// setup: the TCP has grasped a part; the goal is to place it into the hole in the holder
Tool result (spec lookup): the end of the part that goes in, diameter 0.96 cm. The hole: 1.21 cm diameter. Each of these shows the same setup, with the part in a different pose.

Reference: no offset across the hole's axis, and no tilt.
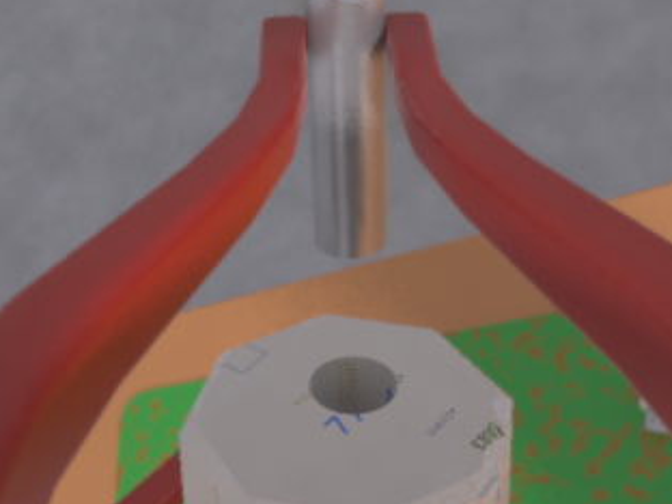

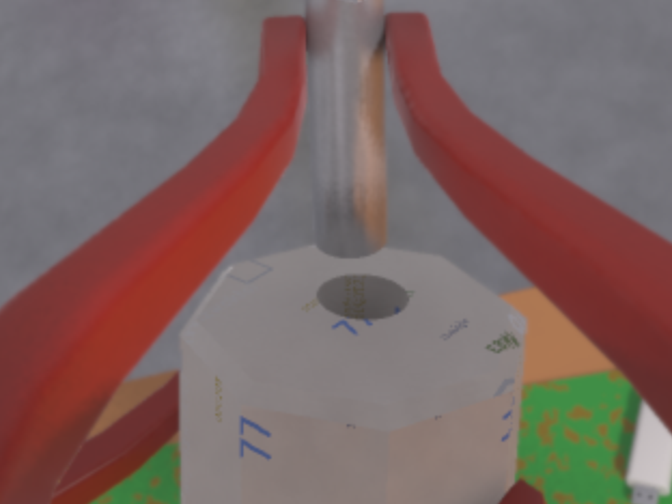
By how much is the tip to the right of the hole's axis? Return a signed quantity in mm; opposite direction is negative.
-1.9
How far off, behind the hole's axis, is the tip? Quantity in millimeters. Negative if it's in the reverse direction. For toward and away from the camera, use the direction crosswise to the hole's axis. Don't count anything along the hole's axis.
-0.2
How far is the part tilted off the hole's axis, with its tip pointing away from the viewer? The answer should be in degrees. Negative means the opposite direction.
6
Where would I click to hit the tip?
x=350, y=238
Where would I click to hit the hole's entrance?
x=362, y=296
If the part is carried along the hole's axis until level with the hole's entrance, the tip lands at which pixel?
x=348, y=296

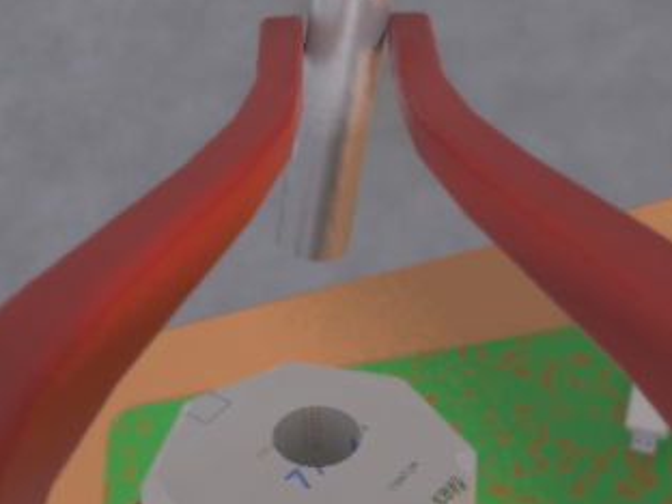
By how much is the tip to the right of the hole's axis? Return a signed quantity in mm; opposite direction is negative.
0.2
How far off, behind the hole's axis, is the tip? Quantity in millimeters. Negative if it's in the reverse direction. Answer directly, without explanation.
1.7
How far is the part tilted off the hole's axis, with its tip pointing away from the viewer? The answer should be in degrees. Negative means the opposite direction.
-3
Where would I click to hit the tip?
x=311, y=242
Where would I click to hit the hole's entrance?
x=316, y=435
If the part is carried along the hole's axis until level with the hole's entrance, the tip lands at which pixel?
x=318, y=427

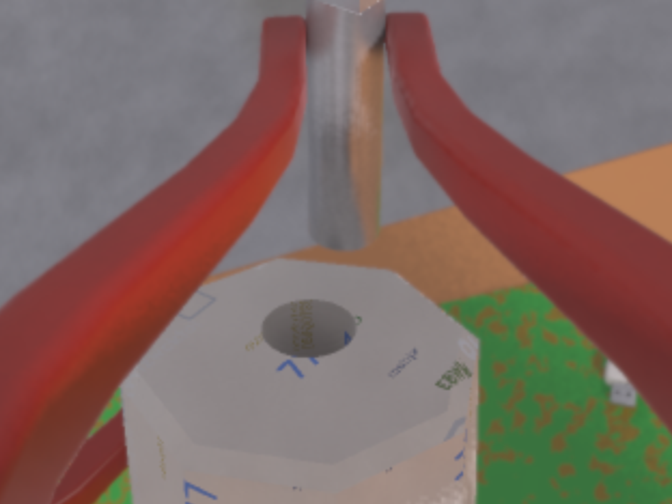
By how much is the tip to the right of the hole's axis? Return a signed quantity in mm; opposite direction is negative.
4.9
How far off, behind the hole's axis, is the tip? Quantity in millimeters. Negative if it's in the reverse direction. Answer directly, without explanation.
9.8
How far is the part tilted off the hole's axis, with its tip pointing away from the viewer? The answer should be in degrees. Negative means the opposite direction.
5
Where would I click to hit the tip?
x=343, y=228
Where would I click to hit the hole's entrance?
x=308, y=327
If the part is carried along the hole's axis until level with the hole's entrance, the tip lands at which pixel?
x=345, y=282

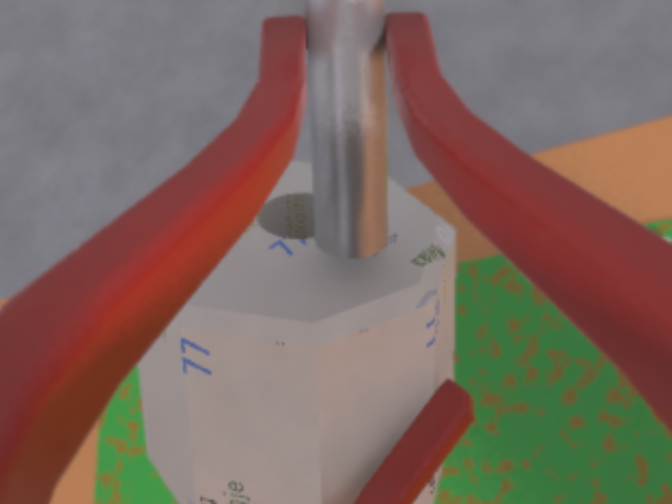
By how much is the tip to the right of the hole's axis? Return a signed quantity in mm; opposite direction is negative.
6.8
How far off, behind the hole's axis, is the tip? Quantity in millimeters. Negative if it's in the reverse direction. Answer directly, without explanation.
-11.9
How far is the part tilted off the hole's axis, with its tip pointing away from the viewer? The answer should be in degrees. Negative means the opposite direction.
0
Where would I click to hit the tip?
x=351, y=238
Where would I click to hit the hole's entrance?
x=300, y=215
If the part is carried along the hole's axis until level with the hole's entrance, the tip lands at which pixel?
x=352, y=262

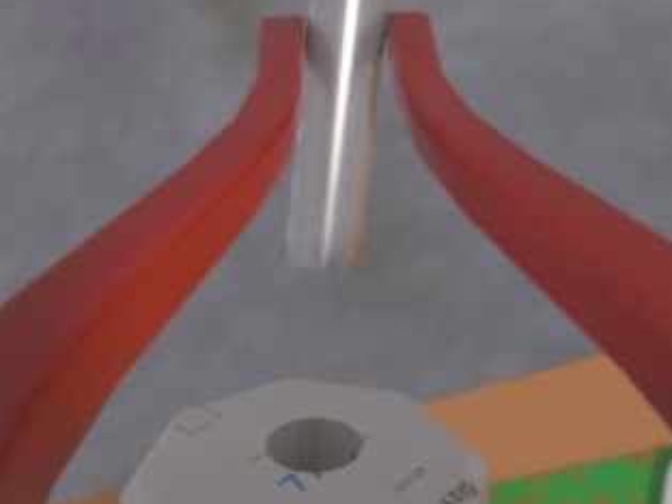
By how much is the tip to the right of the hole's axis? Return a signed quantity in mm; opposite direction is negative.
1.7
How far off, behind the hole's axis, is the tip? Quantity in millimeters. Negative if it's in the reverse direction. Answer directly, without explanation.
2.7
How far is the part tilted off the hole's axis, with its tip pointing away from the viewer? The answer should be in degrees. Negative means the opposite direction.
-9
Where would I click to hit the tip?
x=321, y=260
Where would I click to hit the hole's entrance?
x=314, y=444
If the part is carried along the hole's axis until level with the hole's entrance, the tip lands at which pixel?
x=326, y=432

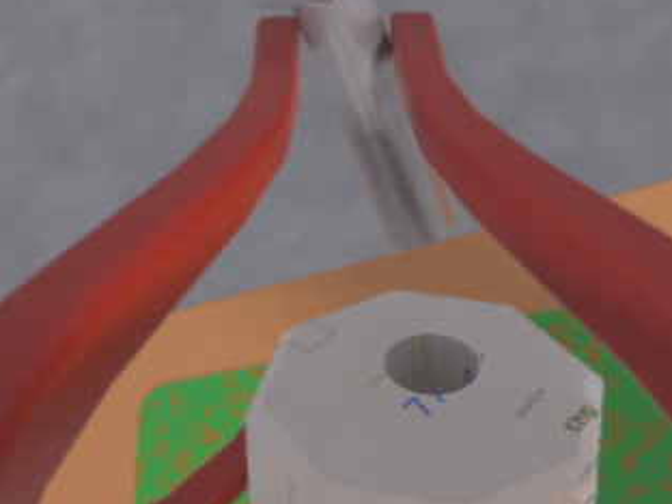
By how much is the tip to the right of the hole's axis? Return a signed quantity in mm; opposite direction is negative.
-1.5
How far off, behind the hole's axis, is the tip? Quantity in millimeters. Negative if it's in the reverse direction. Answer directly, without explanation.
8.9
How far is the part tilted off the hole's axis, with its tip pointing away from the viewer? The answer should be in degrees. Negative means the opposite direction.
2
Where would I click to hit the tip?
x=419, y=225
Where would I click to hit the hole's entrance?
x=431, y=363
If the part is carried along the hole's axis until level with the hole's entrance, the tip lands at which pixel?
x=419, y=320

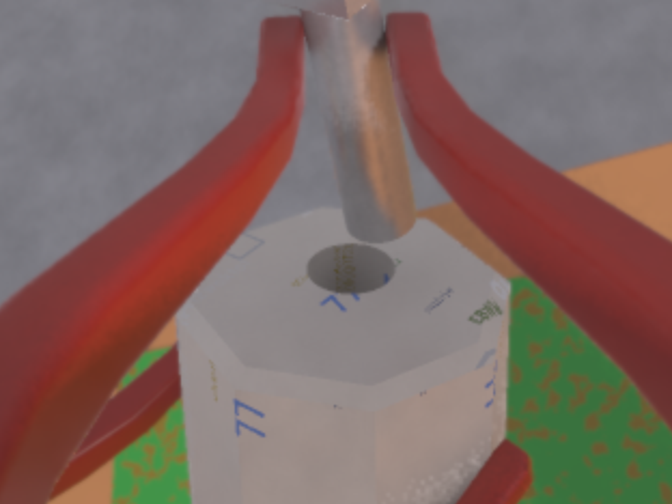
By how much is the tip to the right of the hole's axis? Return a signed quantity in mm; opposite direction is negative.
4.1
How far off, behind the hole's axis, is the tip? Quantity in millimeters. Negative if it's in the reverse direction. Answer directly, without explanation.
-1.6
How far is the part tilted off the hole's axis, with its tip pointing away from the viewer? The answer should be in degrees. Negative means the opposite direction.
9
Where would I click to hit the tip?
x=380, y=218
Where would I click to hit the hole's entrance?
x=350, y=268
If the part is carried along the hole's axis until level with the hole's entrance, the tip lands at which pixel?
x=381, y=274
